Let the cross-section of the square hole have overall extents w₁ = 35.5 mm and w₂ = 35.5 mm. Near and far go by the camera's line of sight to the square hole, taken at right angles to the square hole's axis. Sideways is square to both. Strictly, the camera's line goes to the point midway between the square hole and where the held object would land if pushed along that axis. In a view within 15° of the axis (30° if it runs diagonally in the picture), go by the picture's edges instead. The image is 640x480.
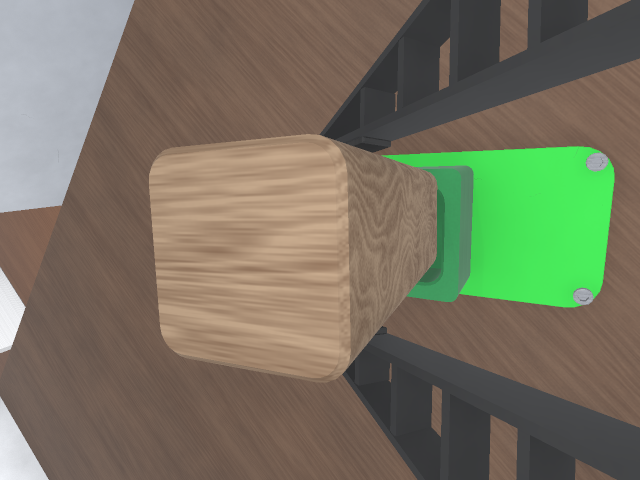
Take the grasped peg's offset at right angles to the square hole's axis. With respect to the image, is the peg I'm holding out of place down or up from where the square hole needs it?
up
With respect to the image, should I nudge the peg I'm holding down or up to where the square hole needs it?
down
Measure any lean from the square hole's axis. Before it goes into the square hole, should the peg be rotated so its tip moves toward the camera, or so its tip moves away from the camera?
It should be rotated so its tip moves toward the camera.
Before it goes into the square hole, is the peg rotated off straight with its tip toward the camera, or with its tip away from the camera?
It's rotated with its tip away from the camera.
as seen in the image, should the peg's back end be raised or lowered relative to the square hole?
it should be lowered.
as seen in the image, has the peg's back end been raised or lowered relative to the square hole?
it's been raised.
